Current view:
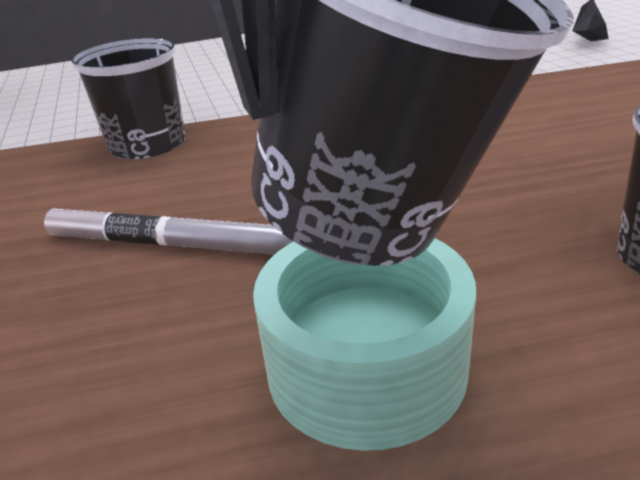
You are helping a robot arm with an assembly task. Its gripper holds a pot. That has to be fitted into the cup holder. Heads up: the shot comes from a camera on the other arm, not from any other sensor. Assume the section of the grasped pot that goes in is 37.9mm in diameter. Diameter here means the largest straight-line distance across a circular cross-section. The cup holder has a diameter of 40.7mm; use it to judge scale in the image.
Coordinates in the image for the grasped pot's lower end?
[346, 197]

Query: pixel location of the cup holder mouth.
[362, 282]

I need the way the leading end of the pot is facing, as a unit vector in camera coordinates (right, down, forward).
[-0.24, 0.73, 0.64]

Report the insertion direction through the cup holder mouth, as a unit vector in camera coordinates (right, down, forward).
[0.07, 0.83, 0.55]

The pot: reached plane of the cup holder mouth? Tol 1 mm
No

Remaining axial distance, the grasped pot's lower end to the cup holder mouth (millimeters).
28 mm

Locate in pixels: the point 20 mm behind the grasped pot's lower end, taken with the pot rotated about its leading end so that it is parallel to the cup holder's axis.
[340, 99]

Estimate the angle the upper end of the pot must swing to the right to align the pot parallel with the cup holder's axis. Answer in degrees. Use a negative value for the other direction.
-18

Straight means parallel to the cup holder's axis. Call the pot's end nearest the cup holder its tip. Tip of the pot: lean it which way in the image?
Right

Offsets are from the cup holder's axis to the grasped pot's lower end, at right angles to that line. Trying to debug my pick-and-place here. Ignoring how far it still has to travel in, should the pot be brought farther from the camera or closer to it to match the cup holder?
Farther

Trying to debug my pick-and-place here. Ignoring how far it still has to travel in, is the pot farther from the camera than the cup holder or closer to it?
Closer

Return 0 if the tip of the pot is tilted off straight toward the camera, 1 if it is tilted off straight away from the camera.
1

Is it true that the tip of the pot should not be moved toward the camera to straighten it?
No
